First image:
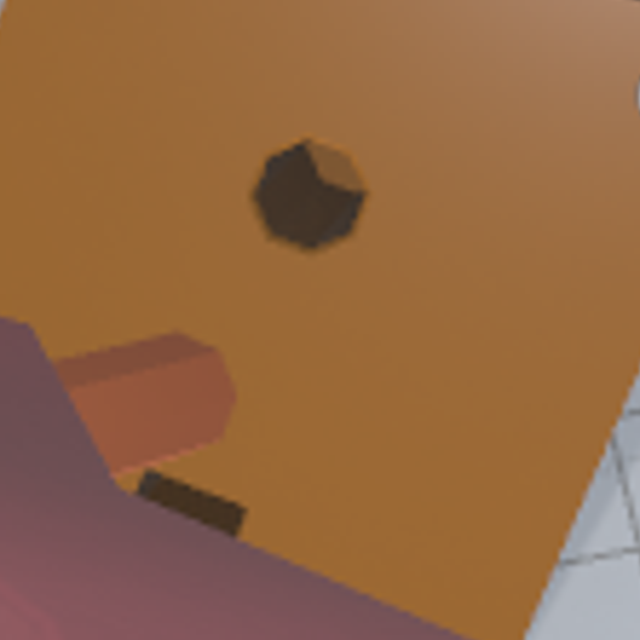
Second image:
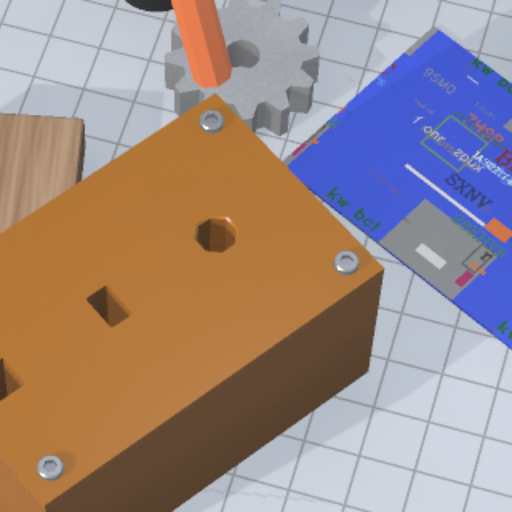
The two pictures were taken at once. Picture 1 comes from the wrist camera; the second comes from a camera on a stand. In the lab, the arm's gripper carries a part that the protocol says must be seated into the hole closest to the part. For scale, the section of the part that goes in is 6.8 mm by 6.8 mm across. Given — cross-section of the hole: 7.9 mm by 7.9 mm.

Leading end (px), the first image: (179,394)
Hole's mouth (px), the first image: (309,195)
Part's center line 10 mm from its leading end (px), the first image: (99,416)
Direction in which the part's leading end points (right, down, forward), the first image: [0.59, -0.14, 0.79]
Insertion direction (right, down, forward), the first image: [0.34, -0.21, 0.92]
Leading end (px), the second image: (212,74)
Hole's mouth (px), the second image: (216,233)
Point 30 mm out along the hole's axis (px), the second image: (219,152)
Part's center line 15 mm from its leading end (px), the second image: (196,13)
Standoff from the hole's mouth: 60.3 mm
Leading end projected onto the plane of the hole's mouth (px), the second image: (207,246)
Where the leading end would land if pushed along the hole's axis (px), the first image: (309,239)
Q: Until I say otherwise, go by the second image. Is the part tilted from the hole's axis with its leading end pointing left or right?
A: Right
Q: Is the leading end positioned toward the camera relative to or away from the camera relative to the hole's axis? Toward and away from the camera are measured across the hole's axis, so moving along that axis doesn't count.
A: Toward
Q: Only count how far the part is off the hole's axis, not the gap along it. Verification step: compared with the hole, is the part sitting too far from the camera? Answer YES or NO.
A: NO
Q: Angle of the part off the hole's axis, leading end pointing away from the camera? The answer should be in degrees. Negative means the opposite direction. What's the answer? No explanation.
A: -11
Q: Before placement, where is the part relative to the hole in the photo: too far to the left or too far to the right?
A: It's too far to the left.
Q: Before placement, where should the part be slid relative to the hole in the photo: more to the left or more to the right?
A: It should be slid more to the right.
